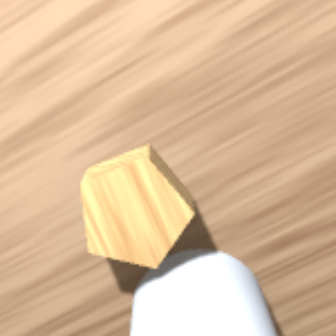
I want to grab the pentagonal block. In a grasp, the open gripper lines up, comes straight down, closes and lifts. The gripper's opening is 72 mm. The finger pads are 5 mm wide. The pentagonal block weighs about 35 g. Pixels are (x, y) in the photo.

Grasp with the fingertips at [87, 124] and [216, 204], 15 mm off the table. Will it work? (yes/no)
no
